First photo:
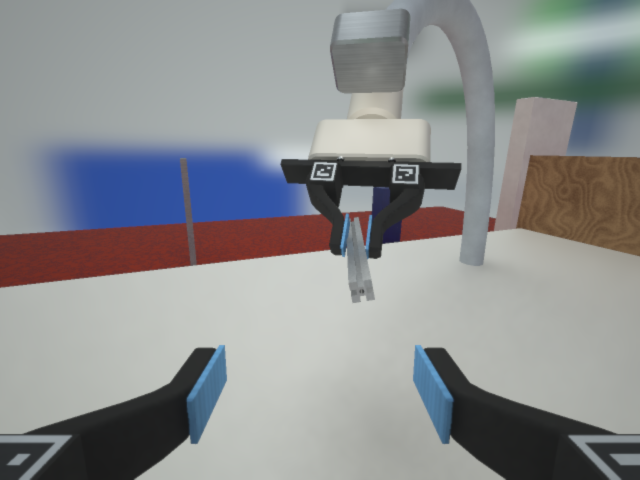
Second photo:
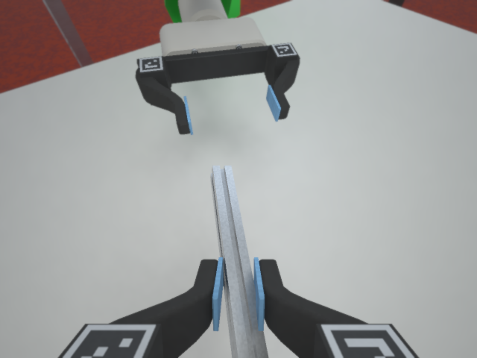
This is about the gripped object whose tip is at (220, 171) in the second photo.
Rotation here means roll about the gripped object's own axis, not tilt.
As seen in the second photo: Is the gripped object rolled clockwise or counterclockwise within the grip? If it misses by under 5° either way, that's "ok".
clockwise
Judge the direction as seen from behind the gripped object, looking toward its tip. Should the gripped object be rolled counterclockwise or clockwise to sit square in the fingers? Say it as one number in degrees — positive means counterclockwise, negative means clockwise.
13
